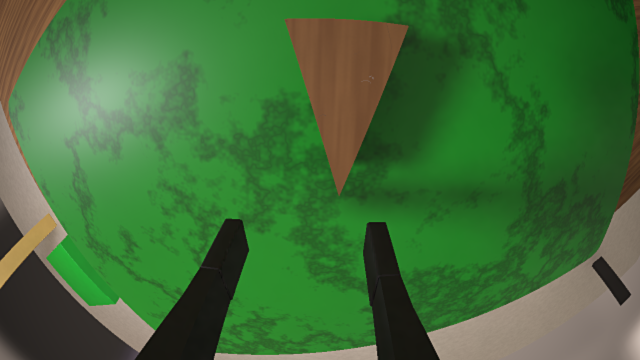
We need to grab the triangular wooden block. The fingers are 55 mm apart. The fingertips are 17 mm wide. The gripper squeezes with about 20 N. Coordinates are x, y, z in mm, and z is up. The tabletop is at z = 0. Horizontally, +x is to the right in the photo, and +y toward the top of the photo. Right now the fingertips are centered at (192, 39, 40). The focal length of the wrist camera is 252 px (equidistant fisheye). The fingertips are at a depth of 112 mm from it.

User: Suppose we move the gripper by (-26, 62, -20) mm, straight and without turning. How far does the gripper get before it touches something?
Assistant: About 25 mm
